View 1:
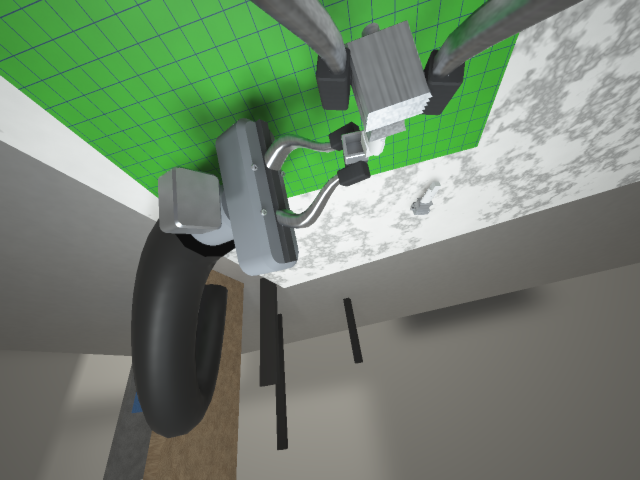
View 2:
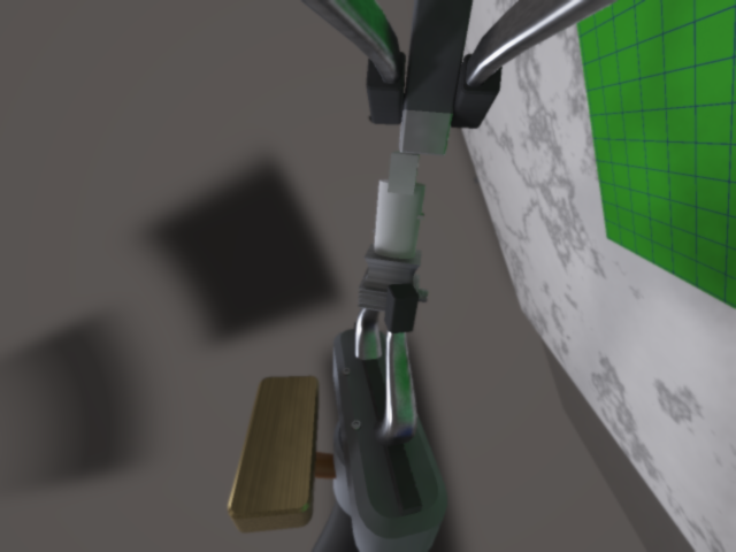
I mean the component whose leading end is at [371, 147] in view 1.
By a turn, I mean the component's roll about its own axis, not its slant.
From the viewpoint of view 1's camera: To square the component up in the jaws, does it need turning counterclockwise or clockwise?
clockwise
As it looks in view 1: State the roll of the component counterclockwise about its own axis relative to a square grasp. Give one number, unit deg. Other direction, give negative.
23
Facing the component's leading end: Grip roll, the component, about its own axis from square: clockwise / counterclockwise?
clockwise
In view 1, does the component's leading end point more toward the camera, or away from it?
away
